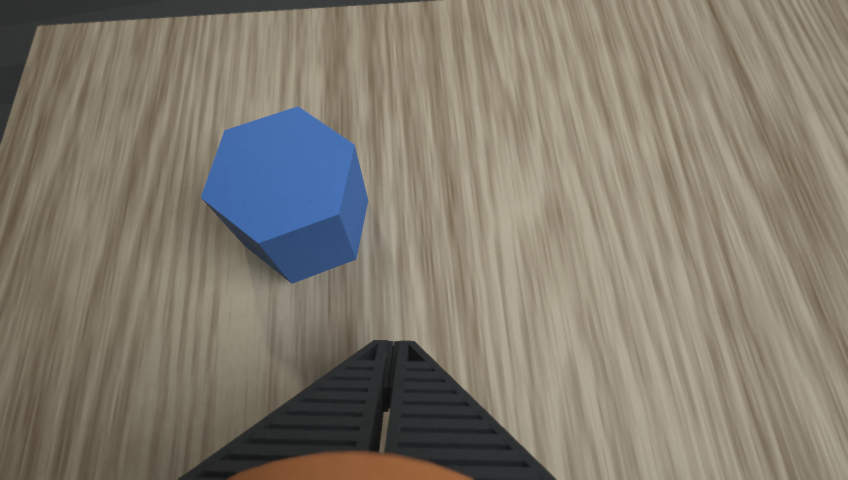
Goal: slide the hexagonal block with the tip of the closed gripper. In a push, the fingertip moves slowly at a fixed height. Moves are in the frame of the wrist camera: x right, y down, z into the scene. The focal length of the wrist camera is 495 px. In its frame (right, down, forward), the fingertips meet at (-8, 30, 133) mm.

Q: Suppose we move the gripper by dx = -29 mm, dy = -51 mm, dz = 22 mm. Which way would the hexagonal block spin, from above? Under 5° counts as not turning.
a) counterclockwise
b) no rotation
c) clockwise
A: a
